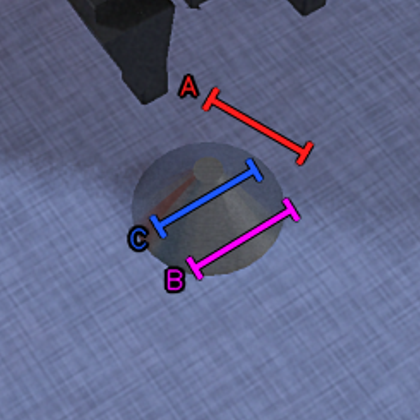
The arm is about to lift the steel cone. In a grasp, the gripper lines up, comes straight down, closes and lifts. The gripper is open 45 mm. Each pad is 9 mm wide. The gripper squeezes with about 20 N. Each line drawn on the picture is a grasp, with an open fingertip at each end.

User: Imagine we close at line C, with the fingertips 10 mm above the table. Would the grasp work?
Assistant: No.
